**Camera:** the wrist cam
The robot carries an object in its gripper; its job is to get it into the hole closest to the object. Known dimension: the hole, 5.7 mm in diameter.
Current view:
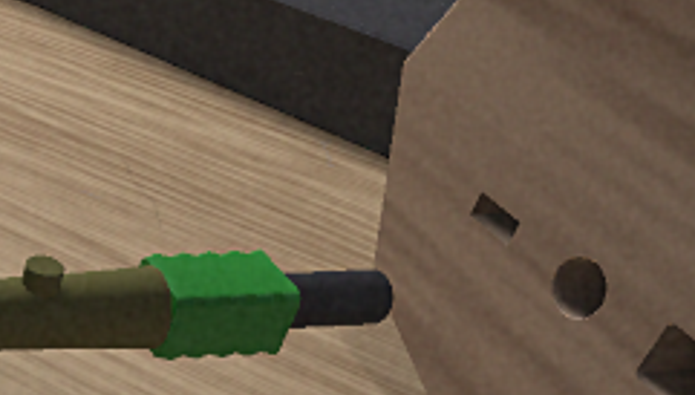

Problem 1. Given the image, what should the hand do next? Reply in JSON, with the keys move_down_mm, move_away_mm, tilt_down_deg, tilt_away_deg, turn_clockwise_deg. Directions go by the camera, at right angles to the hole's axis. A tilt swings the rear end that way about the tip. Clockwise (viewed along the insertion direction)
{"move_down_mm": 0.1, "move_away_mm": 0.3, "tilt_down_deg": 0, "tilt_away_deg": 0, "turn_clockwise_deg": 0}

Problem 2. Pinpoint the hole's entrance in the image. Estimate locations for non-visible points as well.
(578,287)

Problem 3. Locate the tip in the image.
(374,296)

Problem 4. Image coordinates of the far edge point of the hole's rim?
(552,289)

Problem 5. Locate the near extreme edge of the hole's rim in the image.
(605,286)

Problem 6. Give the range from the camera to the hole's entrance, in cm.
13.8 cm

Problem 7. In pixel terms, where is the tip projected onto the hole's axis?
(372,298)

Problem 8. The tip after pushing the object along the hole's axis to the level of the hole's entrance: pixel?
(581,286)
